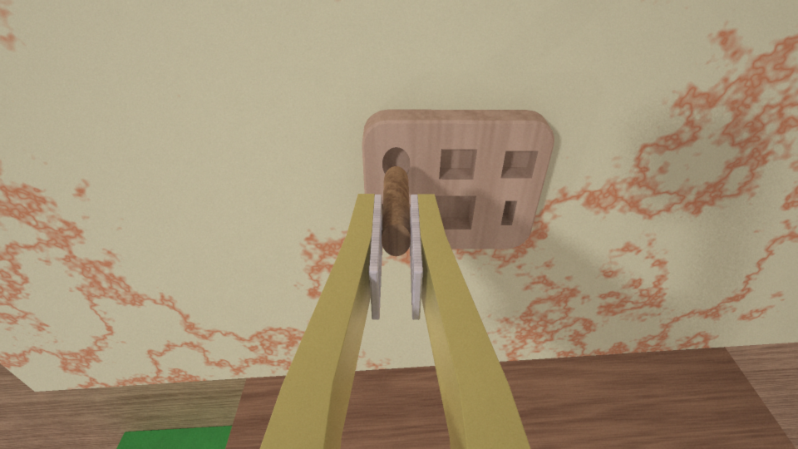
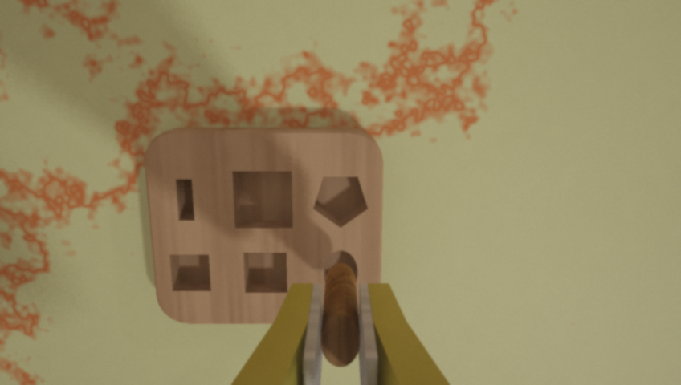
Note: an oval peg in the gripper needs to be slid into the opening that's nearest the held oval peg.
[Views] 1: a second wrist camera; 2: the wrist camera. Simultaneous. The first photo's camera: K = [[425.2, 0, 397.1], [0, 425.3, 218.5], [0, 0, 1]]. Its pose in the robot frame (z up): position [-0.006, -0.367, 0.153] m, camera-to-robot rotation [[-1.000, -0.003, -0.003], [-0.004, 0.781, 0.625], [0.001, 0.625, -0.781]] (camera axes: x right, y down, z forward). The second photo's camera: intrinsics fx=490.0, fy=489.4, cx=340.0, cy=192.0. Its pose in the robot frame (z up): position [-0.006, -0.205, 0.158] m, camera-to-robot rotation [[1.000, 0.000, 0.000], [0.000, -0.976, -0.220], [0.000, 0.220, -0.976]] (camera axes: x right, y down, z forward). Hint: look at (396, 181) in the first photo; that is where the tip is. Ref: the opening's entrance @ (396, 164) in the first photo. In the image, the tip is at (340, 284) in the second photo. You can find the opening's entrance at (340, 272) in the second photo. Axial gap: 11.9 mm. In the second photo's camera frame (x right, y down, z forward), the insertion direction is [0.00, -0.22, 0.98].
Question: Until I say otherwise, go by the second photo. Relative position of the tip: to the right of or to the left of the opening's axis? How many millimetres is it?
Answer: 0 mm
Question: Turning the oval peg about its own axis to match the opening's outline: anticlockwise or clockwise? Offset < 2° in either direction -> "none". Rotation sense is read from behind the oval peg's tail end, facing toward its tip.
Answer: none
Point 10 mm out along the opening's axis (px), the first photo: (396, 177)
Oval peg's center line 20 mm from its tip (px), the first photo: (396, 211)
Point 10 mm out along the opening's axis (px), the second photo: (340, 284)
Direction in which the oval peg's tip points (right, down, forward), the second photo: [0.00, -0.22, 0.98]
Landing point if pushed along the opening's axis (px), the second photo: (340, 270)
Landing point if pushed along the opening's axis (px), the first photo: (396, 166)
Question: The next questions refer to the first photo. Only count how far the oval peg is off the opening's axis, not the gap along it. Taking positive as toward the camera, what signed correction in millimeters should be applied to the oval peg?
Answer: +1 mm
